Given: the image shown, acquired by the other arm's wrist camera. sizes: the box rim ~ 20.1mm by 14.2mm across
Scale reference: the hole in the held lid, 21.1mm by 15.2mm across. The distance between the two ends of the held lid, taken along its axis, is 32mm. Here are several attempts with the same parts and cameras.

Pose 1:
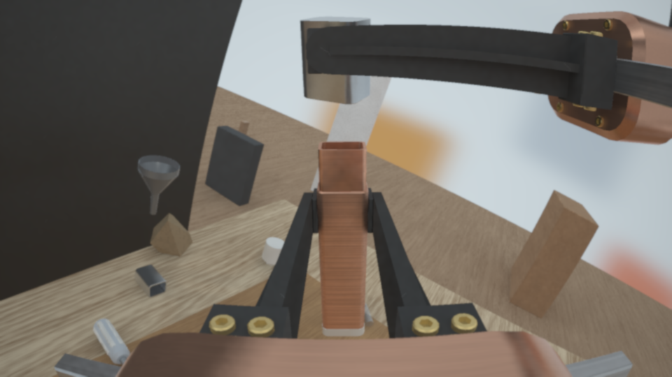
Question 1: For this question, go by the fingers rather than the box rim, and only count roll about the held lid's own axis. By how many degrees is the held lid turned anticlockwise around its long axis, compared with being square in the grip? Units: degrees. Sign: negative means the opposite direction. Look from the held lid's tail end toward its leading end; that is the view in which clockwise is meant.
-29.0
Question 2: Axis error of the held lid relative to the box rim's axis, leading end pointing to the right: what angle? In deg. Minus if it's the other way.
+0.5
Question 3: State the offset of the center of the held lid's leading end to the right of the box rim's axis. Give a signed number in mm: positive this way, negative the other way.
-2.1
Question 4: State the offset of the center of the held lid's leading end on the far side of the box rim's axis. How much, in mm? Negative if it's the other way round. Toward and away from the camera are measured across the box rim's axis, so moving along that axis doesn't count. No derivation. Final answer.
+0.1
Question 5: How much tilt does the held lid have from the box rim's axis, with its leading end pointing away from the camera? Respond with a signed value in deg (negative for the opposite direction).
+10.1

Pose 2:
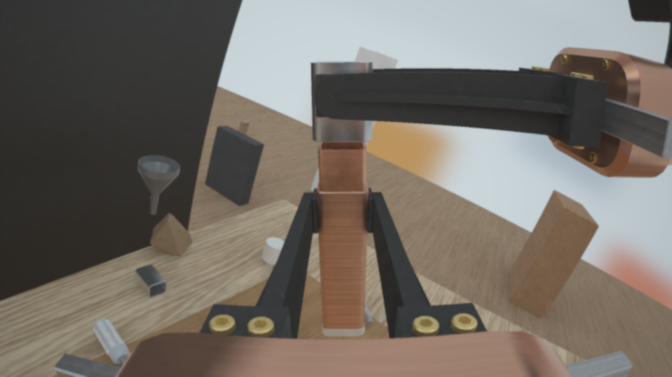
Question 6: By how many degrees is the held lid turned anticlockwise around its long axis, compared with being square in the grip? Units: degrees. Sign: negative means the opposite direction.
0.0
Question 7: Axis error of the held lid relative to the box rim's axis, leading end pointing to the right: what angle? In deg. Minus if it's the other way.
0.0
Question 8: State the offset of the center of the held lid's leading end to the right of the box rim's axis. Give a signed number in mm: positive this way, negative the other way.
0.0
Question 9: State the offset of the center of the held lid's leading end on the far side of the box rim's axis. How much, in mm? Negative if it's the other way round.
0.0
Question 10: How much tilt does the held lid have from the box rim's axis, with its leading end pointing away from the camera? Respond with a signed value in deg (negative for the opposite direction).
0.0

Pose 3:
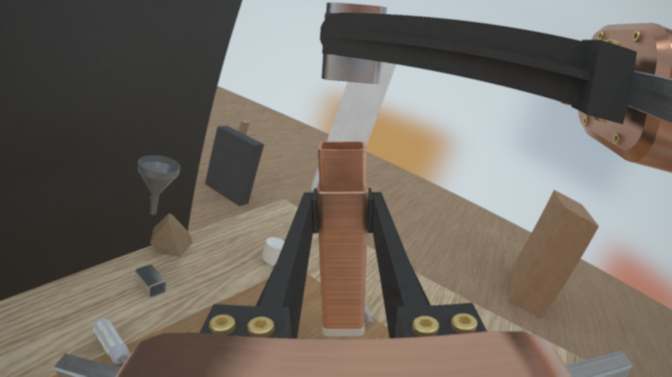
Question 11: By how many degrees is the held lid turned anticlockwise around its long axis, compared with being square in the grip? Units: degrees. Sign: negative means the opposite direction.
+10.5
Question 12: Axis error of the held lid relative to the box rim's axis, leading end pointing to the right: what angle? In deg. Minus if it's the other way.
-4.8
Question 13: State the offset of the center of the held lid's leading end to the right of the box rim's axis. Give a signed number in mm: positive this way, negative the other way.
+3.8
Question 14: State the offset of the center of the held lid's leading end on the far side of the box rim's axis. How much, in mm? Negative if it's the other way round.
+6.4
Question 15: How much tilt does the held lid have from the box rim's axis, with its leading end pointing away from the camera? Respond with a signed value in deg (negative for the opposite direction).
+1.9

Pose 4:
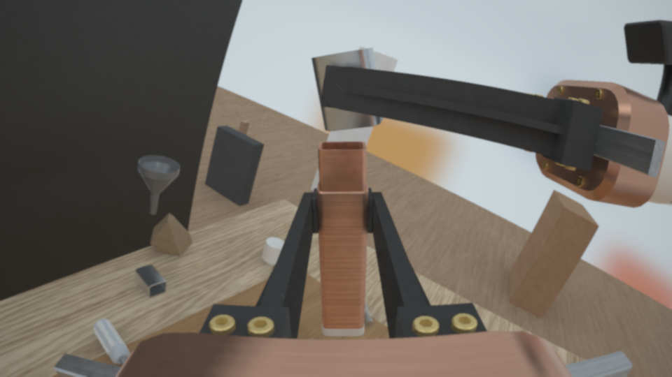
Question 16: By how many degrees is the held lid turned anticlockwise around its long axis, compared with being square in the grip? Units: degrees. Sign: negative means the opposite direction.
-15.3
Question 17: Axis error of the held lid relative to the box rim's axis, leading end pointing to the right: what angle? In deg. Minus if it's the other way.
+9.4
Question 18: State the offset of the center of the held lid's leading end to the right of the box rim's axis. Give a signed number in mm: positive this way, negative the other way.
+5.5
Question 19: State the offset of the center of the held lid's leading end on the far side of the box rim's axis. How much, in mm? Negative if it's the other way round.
+6.8
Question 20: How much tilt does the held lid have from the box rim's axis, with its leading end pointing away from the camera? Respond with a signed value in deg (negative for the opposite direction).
+0.5

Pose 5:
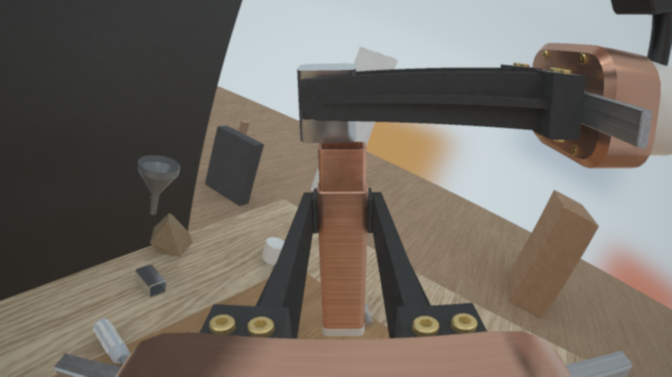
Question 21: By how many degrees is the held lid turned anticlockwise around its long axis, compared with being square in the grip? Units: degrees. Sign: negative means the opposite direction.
0.0
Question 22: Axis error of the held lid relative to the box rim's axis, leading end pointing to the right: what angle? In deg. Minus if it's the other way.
+0.2
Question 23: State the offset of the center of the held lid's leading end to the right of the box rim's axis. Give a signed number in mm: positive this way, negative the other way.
-6.1
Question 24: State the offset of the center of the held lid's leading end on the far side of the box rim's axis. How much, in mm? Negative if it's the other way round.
+10.6
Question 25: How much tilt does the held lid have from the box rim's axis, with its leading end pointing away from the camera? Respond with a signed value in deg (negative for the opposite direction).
+6.6

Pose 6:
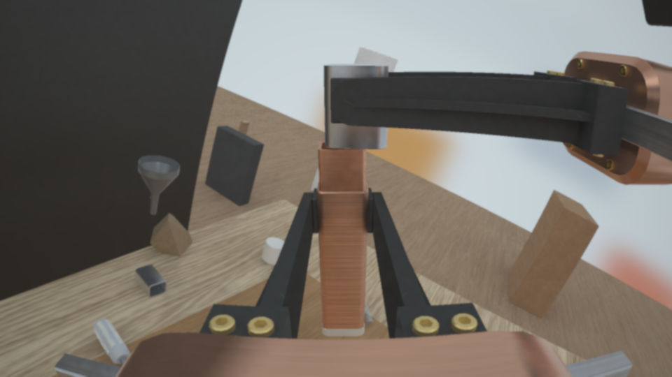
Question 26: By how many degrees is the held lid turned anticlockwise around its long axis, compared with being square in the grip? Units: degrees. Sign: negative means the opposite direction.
-7.1
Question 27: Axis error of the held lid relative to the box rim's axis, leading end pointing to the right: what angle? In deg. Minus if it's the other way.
0.0
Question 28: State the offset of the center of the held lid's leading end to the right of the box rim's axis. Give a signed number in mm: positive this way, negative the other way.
+6.0
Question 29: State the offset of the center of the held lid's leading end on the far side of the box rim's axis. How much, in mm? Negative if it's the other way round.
-6.7
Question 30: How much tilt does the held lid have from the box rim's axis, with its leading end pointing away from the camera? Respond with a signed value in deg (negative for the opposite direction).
0.0

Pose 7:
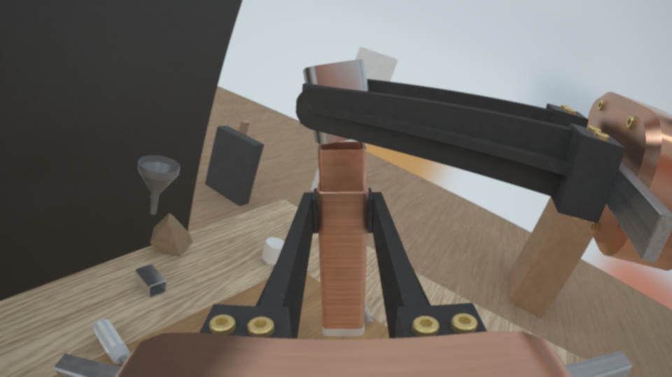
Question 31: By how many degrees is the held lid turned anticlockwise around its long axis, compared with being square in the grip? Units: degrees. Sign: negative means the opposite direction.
+32.3
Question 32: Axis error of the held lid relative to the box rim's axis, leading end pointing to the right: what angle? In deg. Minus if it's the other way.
+8.8
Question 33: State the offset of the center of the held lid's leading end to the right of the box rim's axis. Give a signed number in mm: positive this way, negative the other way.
+0.9
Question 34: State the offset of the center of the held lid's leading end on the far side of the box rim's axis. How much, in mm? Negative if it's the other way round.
+1.9
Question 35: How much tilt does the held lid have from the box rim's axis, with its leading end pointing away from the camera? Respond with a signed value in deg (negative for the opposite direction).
-6.2

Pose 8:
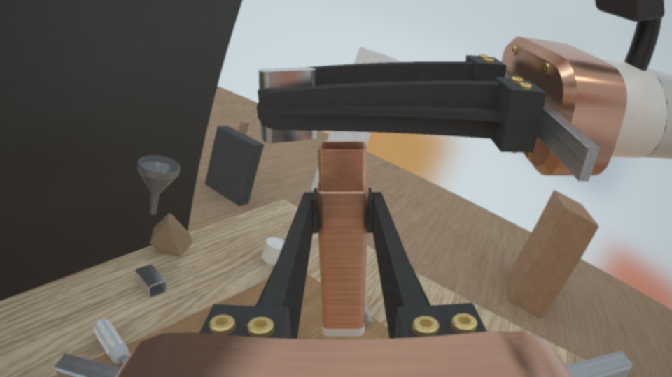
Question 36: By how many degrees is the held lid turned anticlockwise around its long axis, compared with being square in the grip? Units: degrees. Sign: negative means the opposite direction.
+18.0
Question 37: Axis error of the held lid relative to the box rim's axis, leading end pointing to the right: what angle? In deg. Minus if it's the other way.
-1.1
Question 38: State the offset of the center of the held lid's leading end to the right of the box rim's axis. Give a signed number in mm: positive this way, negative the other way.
-24.0
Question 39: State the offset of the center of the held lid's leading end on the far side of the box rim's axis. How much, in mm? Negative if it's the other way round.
+17.0
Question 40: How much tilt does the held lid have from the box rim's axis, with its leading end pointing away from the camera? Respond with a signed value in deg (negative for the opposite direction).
+1.3
